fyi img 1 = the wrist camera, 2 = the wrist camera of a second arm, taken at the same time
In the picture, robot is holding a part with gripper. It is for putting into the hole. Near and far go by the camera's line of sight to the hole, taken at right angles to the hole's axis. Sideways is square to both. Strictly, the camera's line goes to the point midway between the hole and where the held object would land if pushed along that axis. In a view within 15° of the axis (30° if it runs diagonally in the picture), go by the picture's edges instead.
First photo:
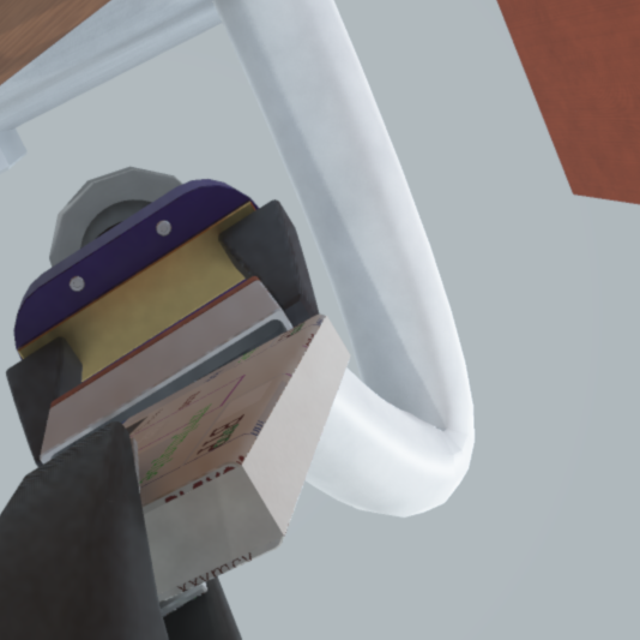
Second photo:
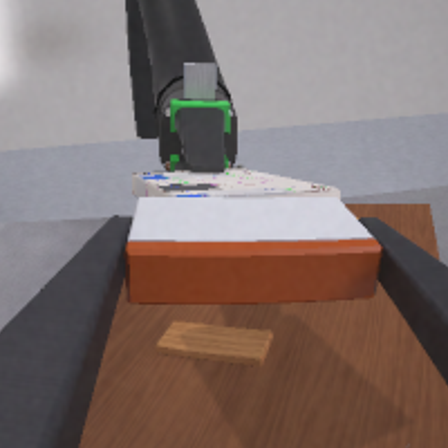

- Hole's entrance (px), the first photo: x=175, y=410
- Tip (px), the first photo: x=214, y=402
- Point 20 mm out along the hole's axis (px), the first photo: x=181, y=443
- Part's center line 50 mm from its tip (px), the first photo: x=144, y=490
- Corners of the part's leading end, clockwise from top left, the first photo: x=88, y=440, x=323, y=310, x=353, y=360, x=115, y=485
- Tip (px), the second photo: x=263, y=209
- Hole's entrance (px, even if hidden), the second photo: x=239, y=219
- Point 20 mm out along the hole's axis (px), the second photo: x=232, y=198
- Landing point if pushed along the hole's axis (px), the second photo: x=267, y=219
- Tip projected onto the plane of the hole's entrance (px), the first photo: x=210, y=389
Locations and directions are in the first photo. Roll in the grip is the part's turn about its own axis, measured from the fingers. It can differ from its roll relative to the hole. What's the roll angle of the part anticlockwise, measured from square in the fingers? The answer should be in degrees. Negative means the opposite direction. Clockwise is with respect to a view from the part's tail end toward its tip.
1
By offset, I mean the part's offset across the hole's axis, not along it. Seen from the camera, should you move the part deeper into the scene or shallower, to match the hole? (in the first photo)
Deeper
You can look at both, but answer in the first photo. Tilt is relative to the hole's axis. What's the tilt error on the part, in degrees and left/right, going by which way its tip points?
17° right
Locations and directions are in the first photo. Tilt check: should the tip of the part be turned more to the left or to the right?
left
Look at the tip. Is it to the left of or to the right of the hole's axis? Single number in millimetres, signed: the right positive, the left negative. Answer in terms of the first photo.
8.0
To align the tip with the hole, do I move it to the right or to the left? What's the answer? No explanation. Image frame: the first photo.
Left
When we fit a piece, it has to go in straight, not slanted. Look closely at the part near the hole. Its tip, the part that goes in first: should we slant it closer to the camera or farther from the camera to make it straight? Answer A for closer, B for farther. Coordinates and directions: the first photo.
A
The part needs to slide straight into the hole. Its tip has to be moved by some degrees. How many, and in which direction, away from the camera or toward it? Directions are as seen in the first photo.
6 degrees, toward the camera.
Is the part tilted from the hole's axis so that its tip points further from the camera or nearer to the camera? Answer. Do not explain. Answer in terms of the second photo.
Nearer
